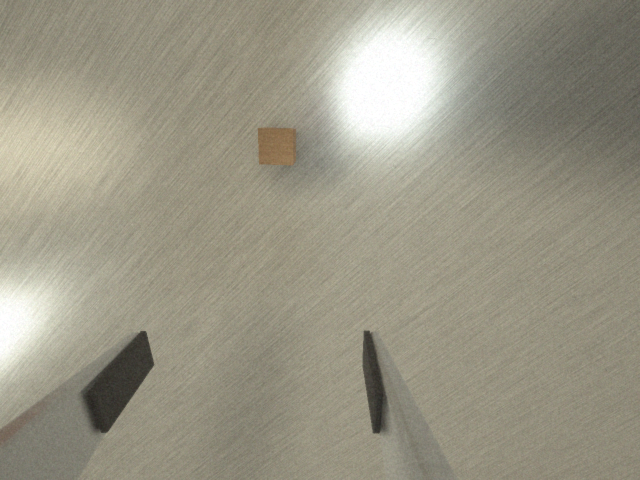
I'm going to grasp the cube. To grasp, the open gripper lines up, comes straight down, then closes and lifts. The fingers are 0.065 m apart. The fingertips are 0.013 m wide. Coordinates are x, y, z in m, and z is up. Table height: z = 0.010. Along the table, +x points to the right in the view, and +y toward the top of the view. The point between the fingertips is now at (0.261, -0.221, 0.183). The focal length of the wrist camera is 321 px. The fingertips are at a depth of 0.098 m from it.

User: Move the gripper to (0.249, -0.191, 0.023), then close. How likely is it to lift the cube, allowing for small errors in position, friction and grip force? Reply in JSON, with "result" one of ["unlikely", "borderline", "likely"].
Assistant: {"result": "borderline"}
